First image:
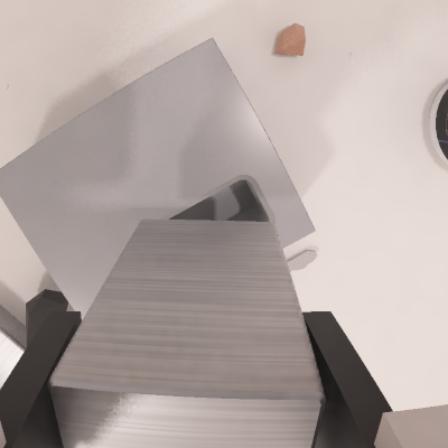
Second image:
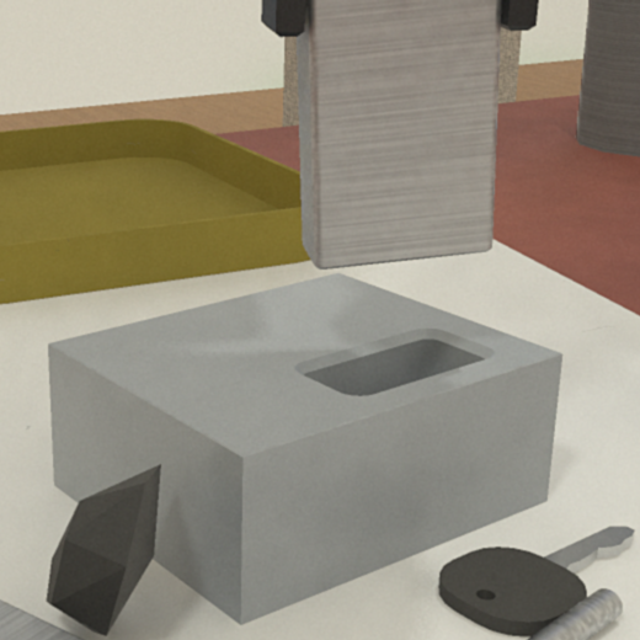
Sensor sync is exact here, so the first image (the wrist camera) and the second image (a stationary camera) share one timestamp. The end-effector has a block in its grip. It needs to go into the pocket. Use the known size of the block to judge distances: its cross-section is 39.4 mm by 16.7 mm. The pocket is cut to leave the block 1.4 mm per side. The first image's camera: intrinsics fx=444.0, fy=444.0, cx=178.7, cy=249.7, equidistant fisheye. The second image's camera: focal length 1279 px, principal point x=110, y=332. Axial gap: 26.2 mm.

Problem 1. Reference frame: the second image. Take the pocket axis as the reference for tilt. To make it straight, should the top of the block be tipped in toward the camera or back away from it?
It should be tipped 5.4 degrees back away from the camera.

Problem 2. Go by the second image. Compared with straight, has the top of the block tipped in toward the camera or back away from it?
It has tipped 5.4 degrees in toward the camera.

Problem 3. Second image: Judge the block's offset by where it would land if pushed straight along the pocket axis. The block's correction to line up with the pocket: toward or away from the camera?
Toward

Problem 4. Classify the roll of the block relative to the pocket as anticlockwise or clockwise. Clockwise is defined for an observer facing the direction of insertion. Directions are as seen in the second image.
Clockwise

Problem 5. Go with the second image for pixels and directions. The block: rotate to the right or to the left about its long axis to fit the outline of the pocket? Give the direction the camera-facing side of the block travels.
Right

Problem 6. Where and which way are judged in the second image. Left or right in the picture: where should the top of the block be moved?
Right
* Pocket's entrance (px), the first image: x=207, y=230
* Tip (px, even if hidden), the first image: x=207, y=246
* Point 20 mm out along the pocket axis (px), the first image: x=209, y=246
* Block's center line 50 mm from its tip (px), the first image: x=195, y=341
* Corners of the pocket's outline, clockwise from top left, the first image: x=141, y=235, x=247, y=176, x=273, y=225, x=169, y=280
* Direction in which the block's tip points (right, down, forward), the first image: [0.10, -0.37, 0.92]
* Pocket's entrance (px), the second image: x=395, y=360
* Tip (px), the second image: x=395, y=248
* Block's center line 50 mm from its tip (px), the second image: x=396, y=24
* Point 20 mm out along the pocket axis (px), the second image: x=400, y=277
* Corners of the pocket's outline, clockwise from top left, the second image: x=297, y=367, x=430, y=329, x=492, y=352, x=356, y=394
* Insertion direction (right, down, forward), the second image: [0.02, 0.94, 0.35]
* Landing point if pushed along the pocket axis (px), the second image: x=389, y=357
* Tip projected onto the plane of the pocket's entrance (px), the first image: x=204, y=225
